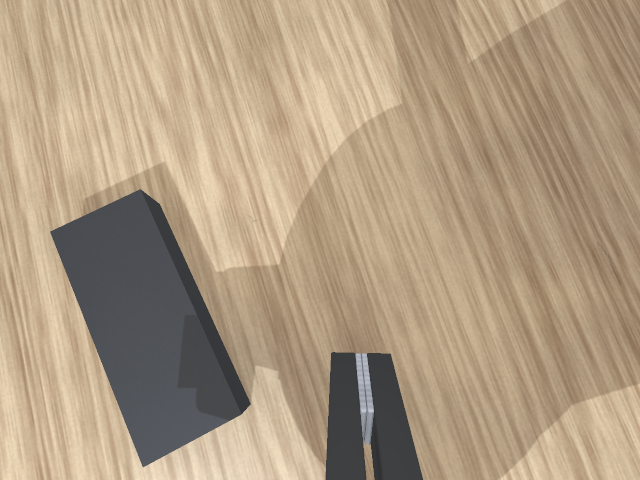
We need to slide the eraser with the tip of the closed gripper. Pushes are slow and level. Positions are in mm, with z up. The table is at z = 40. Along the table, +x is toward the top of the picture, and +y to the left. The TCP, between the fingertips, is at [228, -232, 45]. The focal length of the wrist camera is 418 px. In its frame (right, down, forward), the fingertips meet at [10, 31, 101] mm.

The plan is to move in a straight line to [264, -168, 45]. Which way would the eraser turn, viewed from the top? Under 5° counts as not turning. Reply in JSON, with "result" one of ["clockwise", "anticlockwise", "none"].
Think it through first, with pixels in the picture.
The push goes from [359, 369] to [110, 225].
In the picture, it goes mostly left.
The center of mass is at [152, 319].
The push's line passes above the center of mass.
Pushing left, above the center of mass, turns it counterclockwise.
Answer: {"result": "anticlockwise"}

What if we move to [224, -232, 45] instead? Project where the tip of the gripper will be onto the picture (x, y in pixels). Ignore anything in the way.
[360, 385]

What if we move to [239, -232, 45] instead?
[358, 322]

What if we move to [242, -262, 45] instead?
[480, 308]
